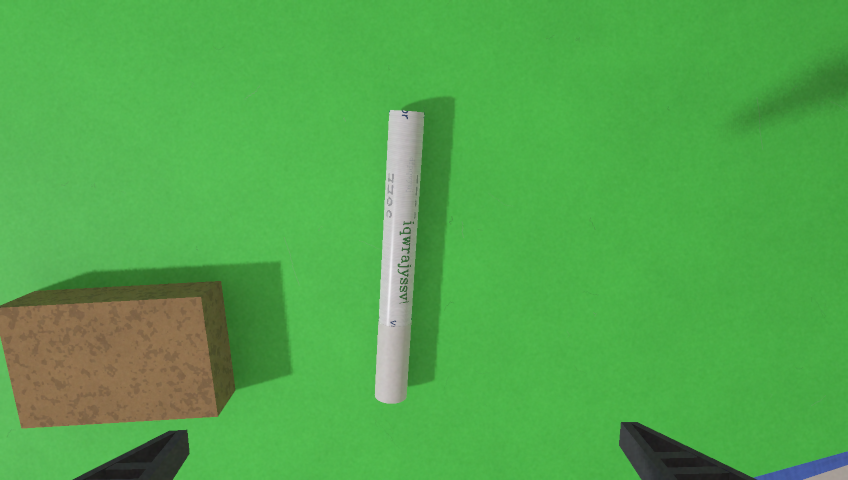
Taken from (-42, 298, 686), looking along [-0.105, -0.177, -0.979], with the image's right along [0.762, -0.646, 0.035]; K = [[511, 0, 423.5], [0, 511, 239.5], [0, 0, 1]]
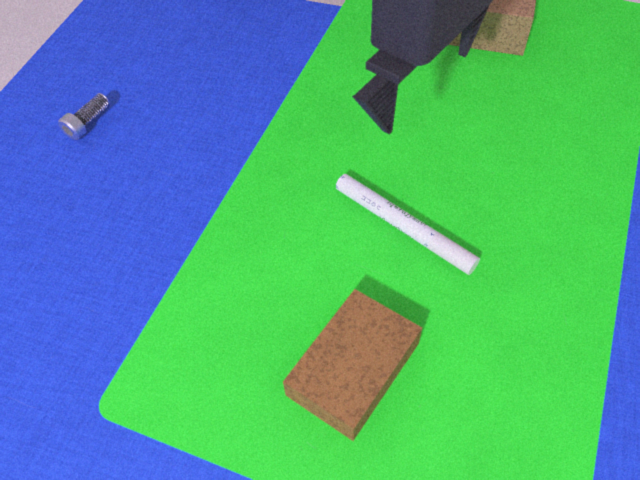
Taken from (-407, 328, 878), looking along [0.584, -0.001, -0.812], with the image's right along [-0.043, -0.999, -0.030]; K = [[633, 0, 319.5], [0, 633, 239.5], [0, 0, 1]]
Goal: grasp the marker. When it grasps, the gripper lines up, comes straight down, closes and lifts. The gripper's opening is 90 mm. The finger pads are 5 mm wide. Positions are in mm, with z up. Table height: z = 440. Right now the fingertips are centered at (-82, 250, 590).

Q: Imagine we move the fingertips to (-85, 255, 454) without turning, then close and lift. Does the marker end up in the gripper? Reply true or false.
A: false
